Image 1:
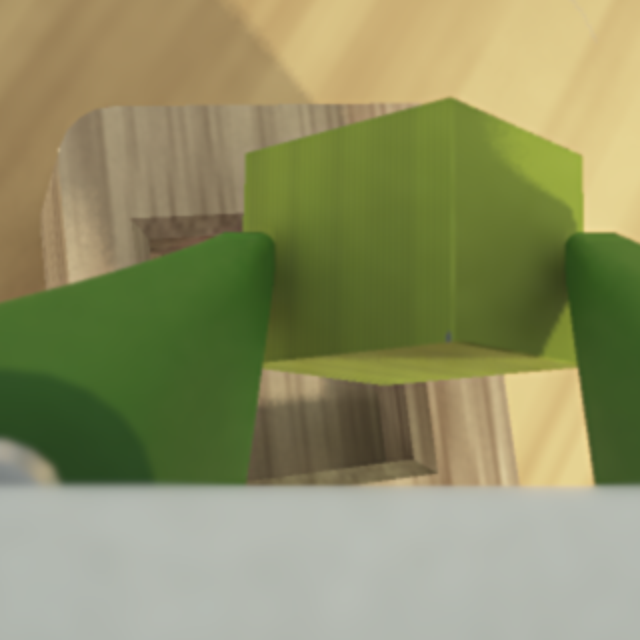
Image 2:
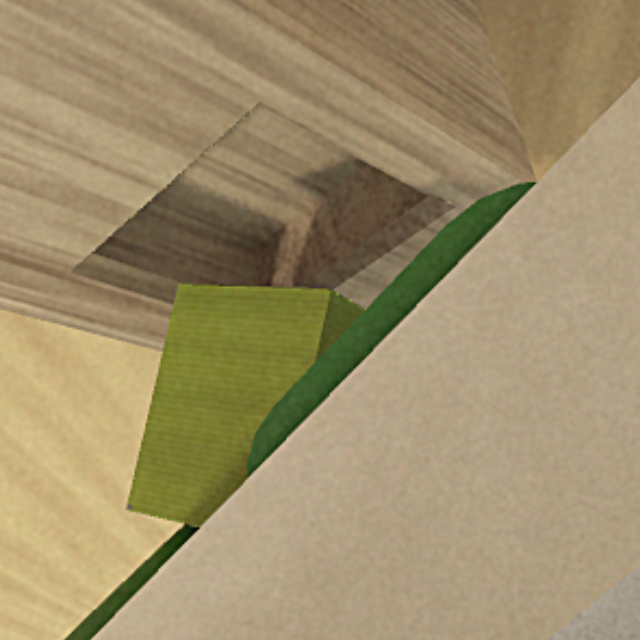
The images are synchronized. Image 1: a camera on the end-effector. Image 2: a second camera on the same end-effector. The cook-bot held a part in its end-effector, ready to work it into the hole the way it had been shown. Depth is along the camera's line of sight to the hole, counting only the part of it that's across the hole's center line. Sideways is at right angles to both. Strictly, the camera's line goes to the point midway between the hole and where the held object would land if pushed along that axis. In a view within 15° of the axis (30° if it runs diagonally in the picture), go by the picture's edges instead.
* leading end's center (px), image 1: (316, 275)
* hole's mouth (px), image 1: (289, 349)
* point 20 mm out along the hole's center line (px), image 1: (355, 316)
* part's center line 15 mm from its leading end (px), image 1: (446, 252)
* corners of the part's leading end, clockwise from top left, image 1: (244, 153), (384, 197), (382, 385), (237, 366)
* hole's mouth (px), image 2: (265, 238)
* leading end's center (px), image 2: (307, 315)
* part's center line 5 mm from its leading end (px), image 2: (296, 363)
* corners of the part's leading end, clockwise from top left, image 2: (178, 282), (331, 288), (432, 347), (289, 336)
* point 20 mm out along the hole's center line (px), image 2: (308, 426)
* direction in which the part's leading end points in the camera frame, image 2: [0.22, -0.97, 0.04]
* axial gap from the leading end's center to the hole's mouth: 6.0 mm
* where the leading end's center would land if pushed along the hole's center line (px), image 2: (295, 263)
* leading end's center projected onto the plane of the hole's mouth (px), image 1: (298, 287)

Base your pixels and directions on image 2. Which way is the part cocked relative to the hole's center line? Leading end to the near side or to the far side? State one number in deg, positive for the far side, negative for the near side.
-16

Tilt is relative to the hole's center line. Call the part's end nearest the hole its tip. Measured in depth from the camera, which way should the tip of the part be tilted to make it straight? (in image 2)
Away from the camera

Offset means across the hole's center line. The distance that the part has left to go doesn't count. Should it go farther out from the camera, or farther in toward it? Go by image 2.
Farther in toward the camera, 5.7 mm.

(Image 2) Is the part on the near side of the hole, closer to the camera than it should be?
No

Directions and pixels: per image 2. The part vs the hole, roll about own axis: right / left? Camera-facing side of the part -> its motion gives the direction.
right

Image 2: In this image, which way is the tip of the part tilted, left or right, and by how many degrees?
Right, 26 degrees

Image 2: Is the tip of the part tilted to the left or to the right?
The tip is tilted to the right.

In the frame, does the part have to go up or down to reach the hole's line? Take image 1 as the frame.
It has to go down in the frame.
